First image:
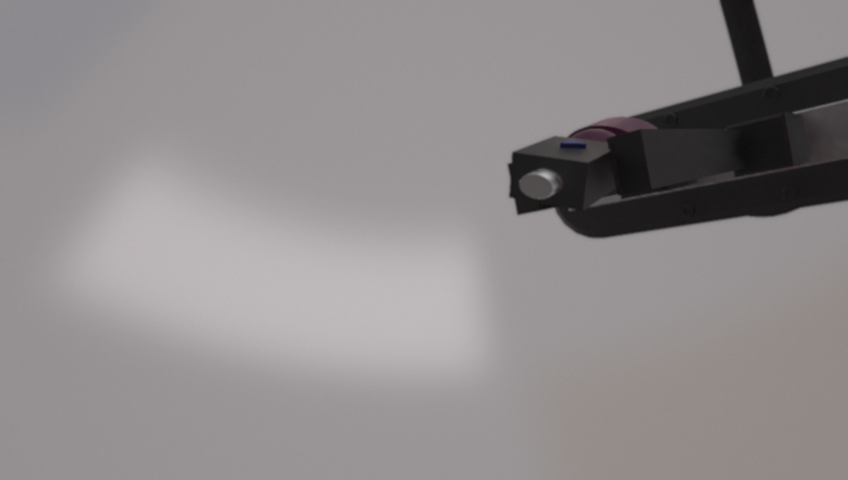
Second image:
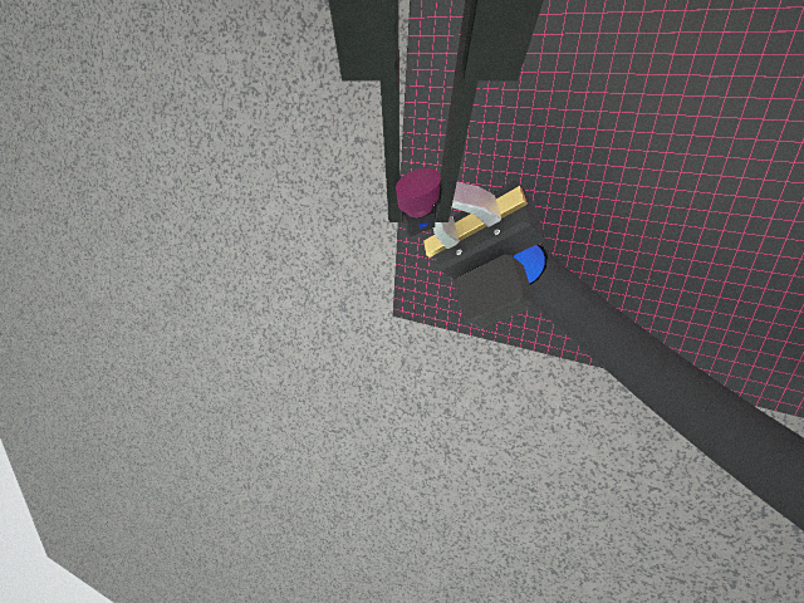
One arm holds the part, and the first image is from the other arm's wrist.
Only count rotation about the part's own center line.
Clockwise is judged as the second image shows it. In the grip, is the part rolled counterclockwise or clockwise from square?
counterclockwise
